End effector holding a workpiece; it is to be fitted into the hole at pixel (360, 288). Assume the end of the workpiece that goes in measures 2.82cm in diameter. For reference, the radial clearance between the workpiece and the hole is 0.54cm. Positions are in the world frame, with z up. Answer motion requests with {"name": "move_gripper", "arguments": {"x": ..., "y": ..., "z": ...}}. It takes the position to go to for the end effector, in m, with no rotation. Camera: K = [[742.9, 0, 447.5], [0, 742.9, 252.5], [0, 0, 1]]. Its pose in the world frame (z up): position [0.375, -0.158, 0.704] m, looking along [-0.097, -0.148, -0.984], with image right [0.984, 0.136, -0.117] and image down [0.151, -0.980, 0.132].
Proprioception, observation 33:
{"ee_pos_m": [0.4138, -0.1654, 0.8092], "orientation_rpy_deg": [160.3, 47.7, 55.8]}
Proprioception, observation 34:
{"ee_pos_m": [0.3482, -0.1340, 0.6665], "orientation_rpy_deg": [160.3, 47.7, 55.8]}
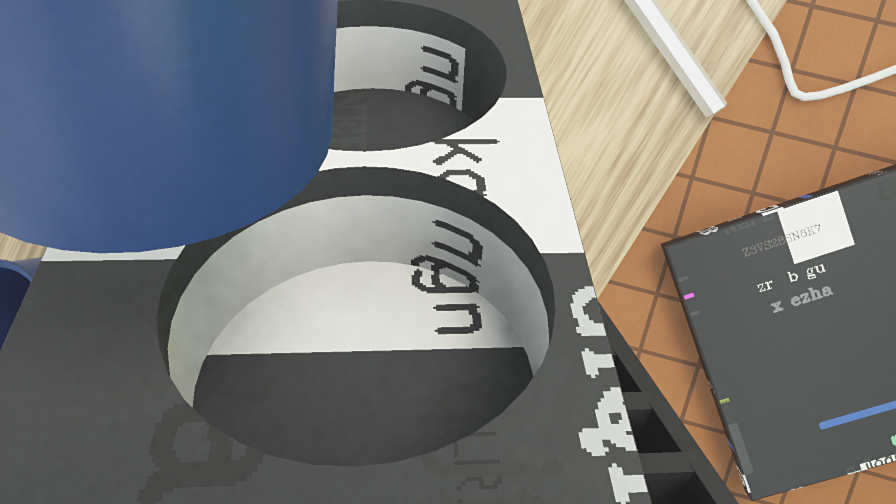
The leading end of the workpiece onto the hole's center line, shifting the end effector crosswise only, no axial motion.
{"name": "move_gripper", "arguments": {"x": 0.3630, "y": -0.1311, "z": 0.6627}}
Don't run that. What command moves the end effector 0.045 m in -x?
{"name": "move_gripper", "arguments": {"x": 0.3032, "y": -0.1340, "z": 0.6665}}
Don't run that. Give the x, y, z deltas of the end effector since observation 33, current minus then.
[-0.0656, 0.0314, -0.1427]
